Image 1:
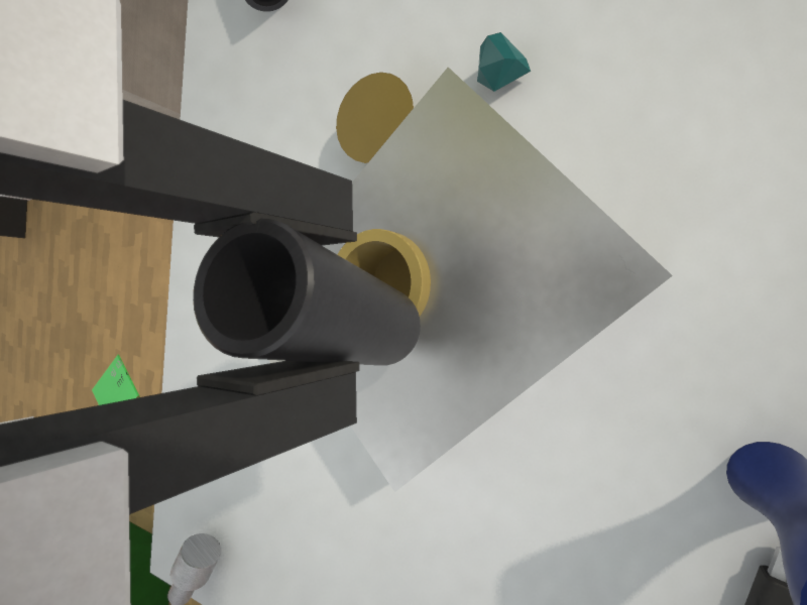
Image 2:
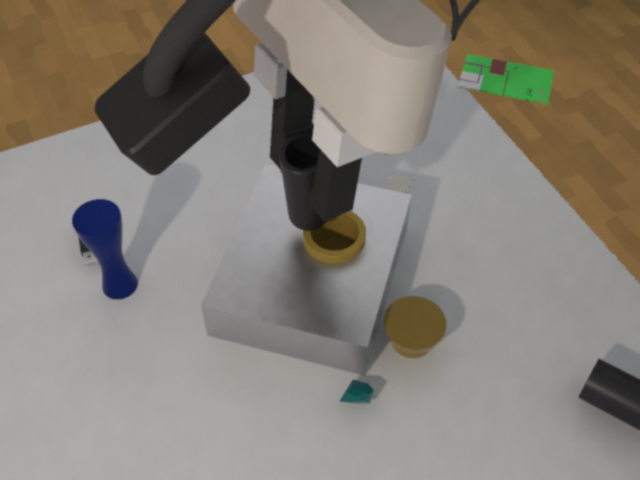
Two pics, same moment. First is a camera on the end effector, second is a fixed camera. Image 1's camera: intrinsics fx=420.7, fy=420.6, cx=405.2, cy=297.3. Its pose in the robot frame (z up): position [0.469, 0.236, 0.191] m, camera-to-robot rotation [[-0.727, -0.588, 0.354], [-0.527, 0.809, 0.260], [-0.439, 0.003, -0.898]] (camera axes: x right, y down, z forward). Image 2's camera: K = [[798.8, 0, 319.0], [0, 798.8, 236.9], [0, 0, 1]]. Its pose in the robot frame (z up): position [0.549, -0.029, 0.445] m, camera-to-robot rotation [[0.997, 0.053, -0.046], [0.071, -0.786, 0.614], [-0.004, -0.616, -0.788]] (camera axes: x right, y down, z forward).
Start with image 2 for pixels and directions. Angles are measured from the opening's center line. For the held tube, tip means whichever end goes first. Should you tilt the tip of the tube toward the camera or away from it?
toward
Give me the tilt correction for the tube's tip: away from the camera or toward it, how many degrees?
Toward the camera, 13°
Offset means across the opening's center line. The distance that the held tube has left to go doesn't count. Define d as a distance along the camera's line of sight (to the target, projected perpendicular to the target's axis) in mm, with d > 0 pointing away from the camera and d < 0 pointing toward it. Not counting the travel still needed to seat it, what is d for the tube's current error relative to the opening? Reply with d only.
8.0
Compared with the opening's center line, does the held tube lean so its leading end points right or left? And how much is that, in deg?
Right, 2 degrees
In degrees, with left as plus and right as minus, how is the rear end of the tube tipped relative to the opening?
+2°
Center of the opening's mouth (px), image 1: (373, 282)
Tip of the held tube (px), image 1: (383, 326)
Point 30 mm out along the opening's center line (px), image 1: (322, 279)
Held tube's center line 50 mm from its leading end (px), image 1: (305, 302)
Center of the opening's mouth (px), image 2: (334, 231)
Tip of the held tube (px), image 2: (309, 211)
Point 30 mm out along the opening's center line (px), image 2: (335, 199)
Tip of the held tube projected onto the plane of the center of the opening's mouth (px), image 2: (309, 221)
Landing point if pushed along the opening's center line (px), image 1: (395, 324)
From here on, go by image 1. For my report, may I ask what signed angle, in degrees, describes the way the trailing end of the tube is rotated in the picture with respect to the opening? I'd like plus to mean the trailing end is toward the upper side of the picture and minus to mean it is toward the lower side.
+10°
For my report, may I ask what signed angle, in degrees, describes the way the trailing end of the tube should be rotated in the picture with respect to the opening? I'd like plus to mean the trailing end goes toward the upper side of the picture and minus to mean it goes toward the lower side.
-10°
